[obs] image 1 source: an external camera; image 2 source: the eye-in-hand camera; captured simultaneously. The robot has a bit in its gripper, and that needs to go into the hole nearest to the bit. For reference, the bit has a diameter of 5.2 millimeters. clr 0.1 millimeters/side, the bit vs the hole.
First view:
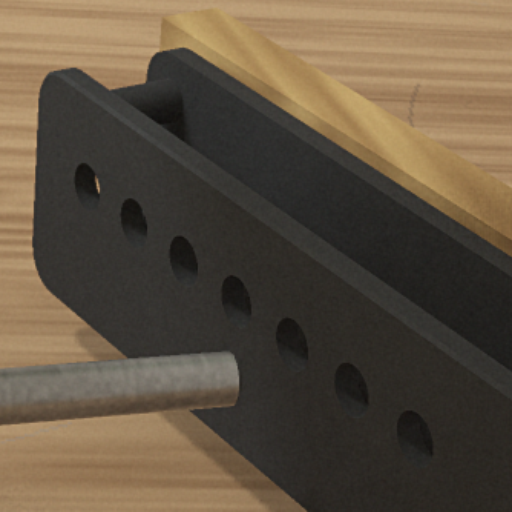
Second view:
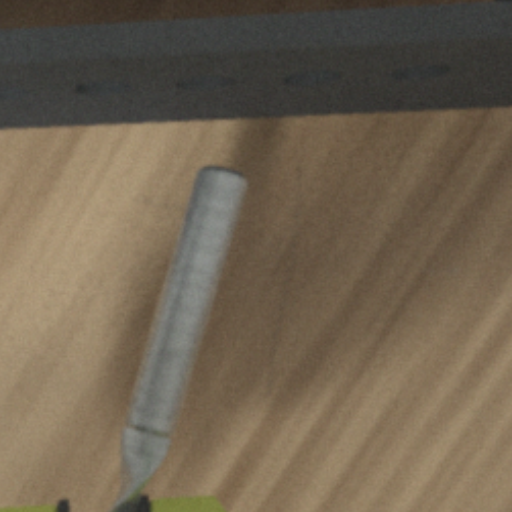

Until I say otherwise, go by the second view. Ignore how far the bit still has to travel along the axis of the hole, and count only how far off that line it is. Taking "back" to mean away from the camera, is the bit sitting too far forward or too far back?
too far back

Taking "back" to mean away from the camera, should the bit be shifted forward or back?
forward

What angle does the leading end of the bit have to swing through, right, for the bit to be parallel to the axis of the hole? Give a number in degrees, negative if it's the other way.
-15.0

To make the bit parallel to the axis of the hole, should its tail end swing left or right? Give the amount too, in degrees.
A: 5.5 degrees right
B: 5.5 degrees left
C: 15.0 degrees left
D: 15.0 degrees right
D

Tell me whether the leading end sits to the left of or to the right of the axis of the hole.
Right

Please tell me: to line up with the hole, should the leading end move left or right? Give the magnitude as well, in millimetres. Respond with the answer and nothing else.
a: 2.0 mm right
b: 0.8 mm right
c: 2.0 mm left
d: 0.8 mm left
c

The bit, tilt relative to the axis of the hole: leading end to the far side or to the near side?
Far side

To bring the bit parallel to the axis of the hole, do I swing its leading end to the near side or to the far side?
Near side

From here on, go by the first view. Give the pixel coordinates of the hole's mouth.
(292, 344)

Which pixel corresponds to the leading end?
(235, 378)

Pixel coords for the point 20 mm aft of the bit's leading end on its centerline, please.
(29, 394)

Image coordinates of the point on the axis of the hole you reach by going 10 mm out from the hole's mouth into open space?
(206, 369)

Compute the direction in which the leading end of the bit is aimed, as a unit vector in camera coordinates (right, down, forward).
[0.92, -0.02, 0.39]

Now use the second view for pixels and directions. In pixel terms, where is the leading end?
(224, 172)

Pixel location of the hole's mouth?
(205, 83)

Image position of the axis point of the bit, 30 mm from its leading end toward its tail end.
(136, 471)

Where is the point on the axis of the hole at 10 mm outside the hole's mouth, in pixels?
(201, 193)

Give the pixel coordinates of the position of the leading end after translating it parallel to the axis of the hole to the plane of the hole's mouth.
(226, 83)

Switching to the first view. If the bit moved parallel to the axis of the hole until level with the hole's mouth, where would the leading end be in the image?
(304, 358)

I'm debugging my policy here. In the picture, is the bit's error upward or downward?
Downward
